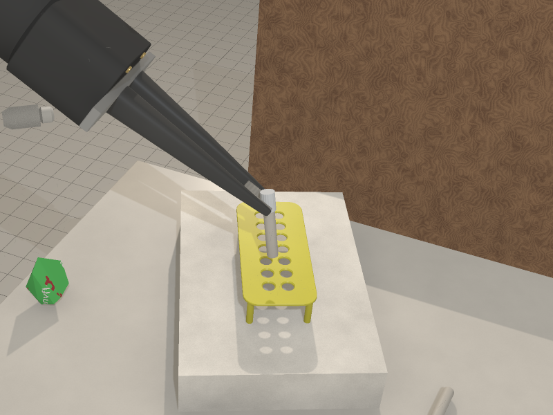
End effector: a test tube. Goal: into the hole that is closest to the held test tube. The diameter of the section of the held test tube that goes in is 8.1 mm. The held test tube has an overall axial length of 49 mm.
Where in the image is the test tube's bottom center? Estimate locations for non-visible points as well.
(272, 255)
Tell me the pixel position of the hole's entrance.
(267, 272)
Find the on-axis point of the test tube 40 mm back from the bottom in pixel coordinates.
(268, 204)
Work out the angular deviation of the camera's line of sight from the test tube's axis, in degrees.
61.6 degrees
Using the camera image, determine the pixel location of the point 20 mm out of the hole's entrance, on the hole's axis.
(269, 251)
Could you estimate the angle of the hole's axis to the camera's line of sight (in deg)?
48.5 degrees
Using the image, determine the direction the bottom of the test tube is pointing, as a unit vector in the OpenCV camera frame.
[0.07, 0.90, 0.42]
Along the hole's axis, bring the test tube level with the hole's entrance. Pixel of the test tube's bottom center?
(271, 273)
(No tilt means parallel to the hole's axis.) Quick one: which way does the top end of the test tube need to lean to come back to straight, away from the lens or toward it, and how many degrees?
Toward the lens, 11.5°
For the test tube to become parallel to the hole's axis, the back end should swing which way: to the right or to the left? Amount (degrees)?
right, 9.1 degrees
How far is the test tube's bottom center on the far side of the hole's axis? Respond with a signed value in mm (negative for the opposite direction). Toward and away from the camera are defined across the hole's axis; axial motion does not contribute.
-0.2
